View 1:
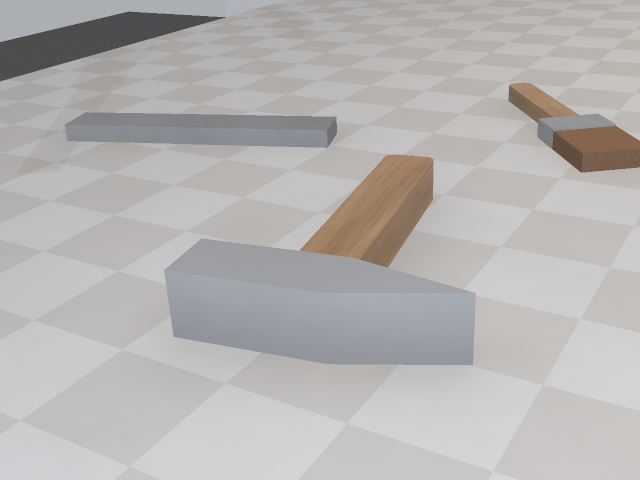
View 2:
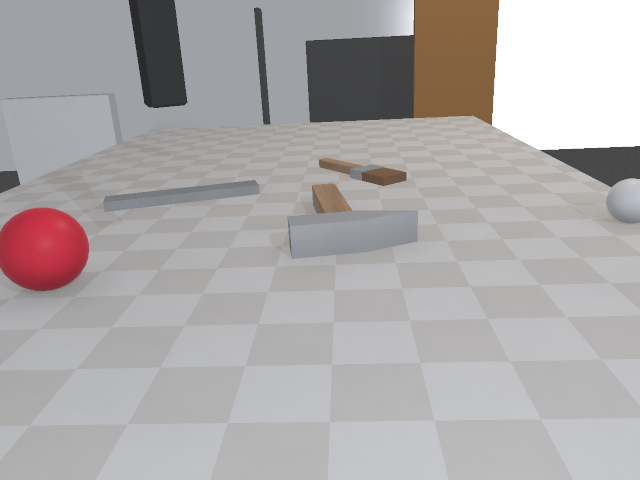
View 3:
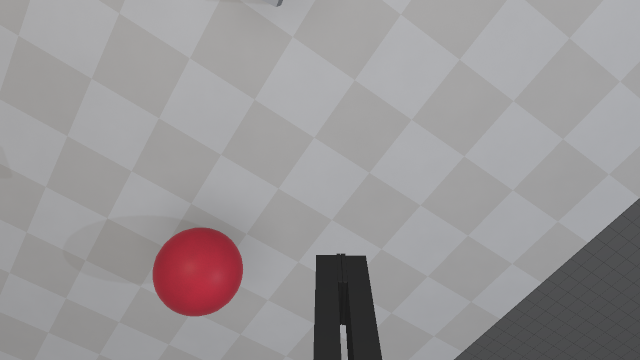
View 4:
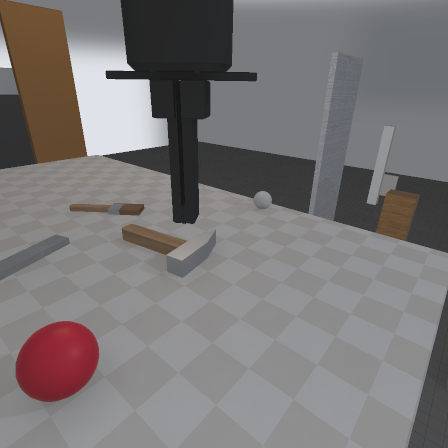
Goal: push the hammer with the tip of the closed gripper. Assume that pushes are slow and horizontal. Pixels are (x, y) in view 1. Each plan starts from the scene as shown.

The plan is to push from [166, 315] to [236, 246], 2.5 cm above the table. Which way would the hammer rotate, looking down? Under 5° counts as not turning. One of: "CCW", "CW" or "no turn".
CW

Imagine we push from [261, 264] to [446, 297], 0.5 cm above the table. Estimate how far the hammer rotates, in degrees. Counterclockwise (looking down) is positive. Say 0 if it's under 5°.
-61

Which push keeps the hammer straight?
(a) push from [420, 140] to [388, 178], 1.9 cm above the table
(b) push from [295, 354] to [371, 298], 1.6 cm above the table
(a)
